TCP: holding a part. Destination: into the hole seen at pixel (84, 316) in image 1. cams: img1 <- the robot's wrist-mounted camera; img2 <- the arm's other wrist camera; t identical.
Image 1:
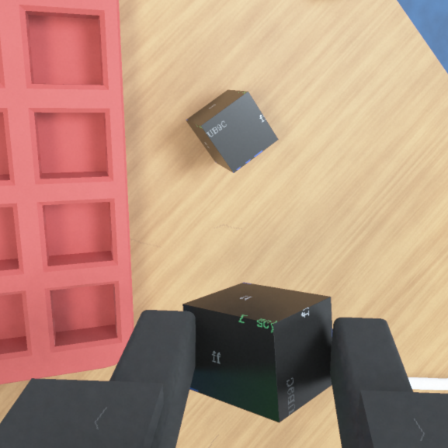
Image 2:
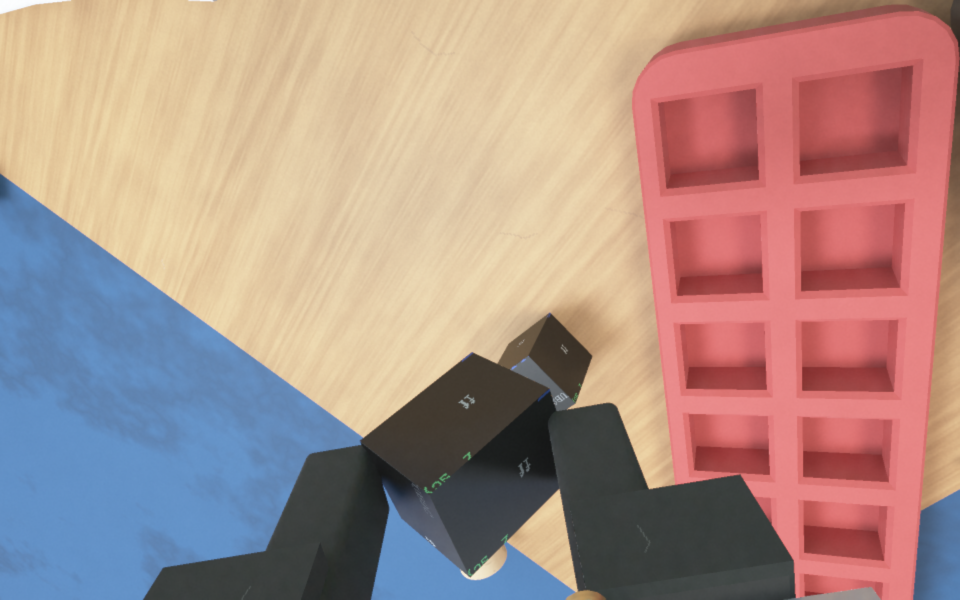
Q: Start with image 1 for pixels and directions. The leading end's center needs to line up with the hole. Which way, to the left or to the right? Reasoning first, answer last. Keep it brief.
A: Leading end at (217, 333), hole at (84, 316)
Gap along the axis ≈ 81.6 mm
Pushed straight in, it lands at (167, 243)
Its miss has a component of 98.3 px to the right
Scale that way ≈ 2.61 px/mm
Offset = 98.3 / 2.61 = 37.7 mm
Answer: Left
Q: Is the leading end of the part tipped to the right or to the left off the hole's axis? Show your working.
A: Leading end at (217, 333)
20 mm back along its center line: (276, 348)
If it were straight, that would be at (239, 372)
The difference has a component of 44.0 px to the right
At about 4.22 px/mm, that's 44.0 / 4.22 = 10.4 mm
Its rear end leans asin(10.4 / 20) = 31° that way, so its leading end points to the left
Answer: Left
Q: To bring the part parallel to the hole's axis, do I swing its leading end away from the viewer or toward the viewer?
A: Toward
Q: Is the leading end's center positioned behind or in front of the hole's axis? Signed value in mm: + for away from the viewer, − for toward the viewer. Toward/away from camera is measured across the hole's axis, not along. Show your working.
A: Image 1: leading end at (217, 333), hole at (84, 316)
Image 2: leading end at (523, 410), hole at (708, 143)
Let g be the gap along the axis, d the offset away from image 1's camera, and s the offset to the right in image 1
s ≈ 37.7 mm
In image 1 it looks 7.9 mm out along the axis: 0.41 g + 0.89 d - 0.19 s = 7.9
In image 2 it looks 54.8 mm out along the axis: 0.27 g - 0.88 d + 0.39 s = 54.8
Solving: g = 81.4 mm, d = -20.6 mm
Answer: -20.6
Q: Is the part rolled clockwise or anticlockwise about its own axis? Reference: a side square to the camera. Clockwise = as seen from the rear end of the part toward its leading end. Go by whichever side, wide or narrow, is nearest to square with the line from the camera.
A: Anticlockwise
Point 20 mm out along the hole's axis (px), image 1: (85, 339)
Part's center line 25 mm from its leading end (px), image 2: (429, 493)
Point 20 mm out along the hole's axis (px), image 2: (704, 165)
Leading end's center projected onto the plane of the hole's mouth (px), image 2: (597, 247)
